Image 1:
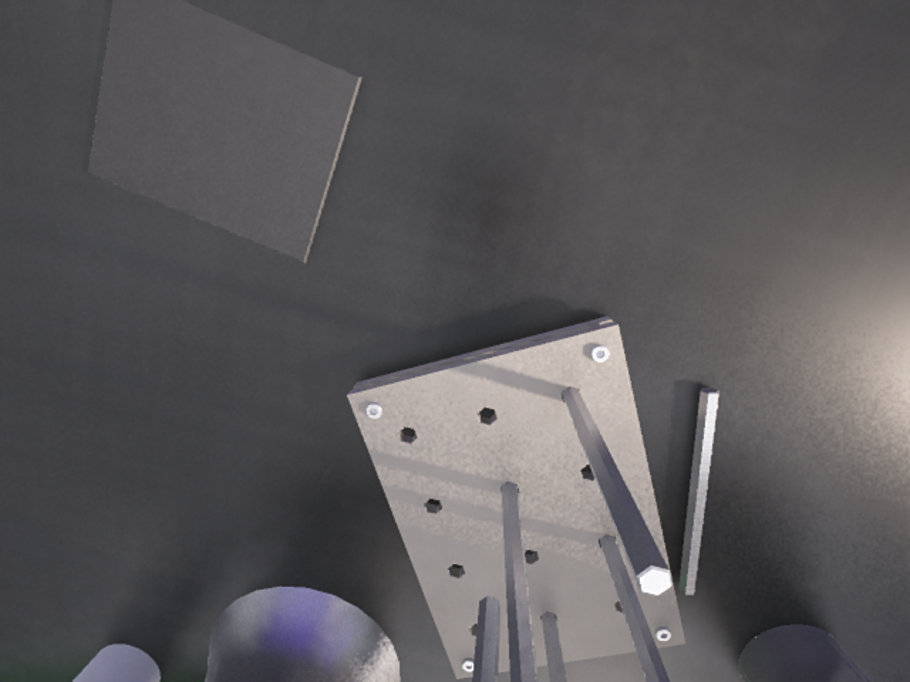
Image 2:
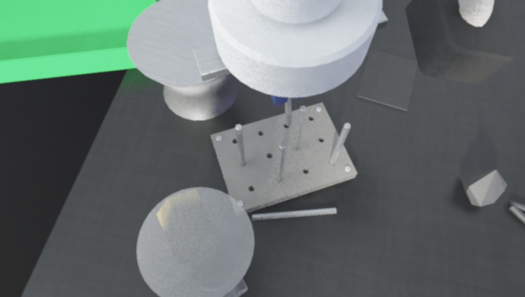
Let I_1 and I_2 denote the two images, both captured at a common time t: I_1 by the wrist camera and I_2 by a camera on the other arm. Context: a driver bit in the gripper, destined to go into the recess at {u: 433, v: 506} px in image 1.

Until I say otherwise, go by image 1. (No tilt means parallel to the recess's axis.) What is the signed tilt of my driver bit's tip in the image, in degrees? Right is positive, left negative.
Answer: 3°

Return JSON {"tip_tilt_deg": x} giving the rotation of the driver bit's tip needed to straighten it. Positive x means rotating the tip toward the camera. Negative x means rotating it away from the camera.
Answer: {"tip_tilt_deg": -5}

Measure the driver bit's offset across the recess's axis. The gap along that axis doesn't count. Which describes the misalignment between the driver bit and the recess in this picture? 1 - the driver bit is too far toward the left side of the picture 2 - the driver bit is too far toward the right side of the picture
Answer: 2

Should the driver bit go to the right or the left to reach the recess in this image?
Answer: The left

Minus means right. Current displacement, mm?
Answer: -15.1 mm
